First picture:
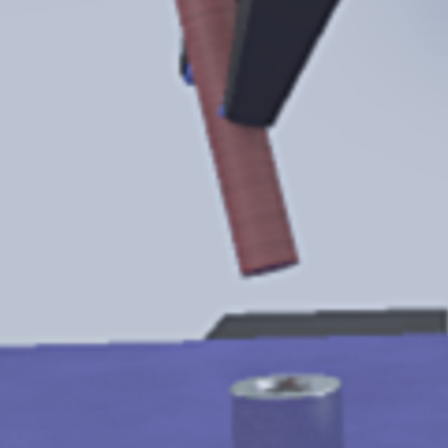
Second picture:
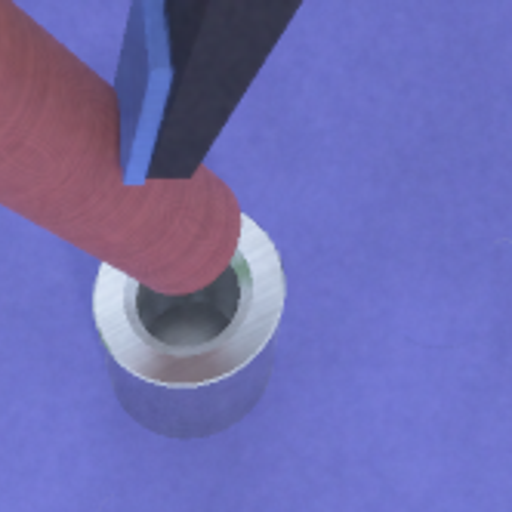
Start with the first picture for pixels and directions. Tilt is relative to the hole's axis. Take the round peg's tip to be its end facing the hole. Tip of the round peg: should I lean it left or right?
Left.
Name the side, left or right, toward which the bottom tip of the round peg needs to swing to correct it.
left
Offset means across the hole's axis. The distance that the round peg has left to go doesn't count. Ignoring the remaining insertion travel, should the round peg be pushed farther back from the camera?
Yes.
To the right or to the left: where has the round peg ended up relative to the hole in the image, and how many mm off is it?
To the left, 2.8 mm
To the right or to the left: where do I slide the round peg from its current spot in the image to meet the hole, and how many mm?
To the right, 2.8 mm
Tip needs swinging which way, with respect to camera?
Away from the camera.
